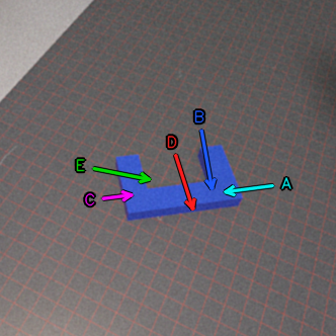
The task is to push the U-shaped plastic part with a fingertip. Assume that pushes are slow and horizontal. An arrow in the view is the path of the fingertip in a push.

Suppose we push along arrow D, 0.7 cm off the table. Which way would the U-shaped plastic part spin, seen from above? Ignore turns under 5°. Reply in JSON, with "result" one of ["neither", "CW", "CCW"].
{"result": "CW"}
